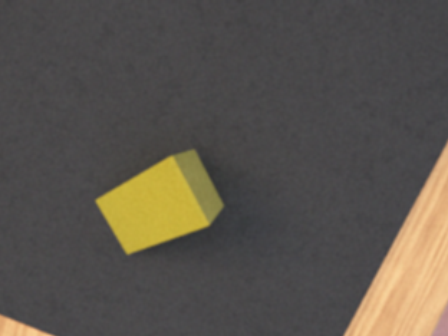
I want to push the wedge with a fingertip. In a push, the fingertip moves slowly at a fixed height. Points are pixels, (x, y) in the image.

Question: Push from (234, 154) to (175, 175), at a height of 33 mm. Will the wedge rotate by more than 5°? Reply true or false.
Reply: true
